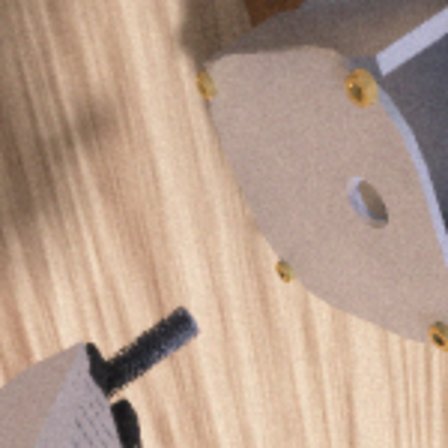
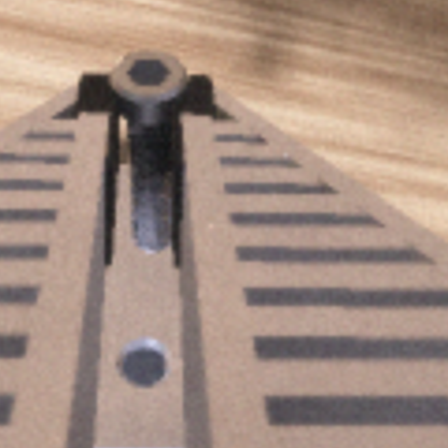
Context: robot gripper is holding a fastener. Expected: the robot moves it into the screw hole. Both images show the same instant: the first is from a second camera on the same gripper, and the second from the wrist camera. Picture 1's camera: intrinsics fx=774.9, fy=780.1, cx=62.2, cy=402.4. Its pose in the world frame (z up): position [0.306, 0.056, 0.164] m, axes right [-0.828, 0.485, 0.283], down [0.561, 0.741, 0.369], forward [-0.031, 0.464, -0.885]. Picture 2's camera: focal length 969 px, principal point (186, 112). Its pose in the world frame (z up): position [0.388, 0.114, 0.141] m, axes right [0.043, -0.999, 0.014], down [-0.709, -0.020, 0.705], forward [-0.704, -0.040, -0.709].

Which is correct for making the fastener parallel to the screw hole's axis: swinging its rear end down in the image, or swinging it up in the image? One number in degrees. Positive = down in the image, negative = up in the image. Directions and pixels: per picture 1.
-1.8
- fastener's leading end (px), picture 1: (190, 319)
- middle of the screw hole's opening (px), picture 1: (366, 203)
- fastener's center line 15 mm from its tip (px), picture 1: (114, 374)
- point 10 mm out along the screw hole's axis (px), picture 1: (316, 238)
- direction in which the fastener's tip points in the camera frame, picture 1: [0.81, -0.59, 0.01]
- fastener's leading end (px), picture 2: (153, 236)
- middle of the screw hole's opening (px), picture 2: (144, 362)
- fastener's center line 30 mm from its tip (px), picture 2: (148, 82)
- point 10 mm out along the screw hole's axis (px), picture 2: (145, 330)
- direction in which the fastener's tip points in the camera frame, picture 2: [-0.01, 0.71, 0.71]
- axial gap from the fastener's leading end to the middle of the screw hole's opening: 34.5 mm
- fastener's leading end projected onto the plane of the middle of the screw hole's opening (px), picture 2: (149, 363)
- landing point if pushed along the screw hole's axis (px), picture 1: (366, 199)
